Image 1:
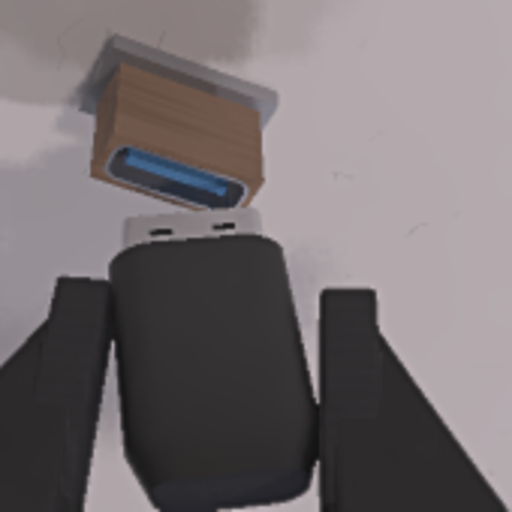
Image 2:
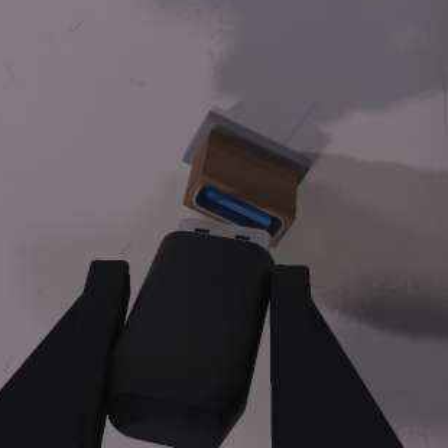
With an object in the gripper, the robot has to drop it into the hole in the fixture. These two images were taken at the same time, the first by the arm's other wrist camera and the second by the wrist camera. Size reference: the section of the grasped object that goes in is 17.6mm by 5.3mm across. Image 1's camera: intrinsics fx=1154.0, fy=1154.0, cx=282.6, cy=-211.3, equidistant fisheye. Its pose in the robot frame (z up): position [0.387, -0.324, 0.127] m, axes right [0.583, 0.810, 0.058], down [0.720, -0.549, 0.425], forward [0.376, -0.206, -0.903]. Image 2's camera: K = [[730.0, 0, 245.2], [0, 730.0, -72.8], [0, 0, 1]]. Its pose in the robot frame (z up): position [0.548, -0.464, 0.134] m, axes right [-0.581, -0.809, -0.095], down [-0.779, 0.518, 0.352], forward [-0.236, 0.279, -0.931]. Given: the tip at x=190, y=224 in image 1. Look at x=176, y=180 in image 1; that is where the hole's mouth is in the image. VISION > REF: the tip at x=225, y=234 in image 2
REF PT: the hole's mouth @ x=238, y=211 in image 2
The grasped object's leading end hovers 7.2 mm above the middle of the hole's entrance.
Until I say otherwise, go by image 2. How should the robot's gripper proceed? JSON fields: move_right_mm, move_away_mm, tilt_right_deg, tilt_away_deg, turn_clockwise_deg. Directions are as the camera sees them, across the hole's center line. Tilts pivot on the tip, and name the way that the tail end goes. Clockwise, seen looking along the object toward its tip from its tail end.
{"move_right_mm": 1.8, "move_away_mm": 0.7, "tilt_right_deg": 6, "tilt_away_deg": 2, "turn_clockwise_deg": 26}

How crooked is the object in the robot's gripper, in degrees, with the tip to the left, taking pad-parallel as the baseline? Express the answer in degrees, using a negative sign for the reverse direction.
-11

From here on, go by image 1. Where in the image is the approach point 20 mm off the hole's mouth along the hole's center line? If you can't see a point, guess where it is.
x=174, y=296

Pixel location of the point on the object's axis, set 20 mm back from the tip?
x=209, y=351

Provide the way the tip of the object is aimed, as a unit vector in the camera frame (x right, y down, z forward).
[-0.16, -0.47, 0.87]

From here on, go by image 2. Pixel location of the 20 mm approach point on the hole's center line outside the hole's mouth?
x=226, y=293

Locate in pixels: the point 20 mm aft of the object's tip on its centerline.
x=198, y=317

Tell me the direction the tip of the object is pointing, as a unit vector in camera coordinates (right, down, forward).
[0.20, -0.30, 0.93]

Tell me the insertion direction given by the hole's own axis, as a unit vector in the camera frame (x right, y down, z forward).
[0.10, -0.35, 0.93]

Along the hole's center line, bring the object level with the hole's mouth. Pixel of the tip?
x=230, y=207

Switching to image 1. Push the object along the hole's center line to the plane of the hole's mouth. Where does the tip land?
x=190, y=184
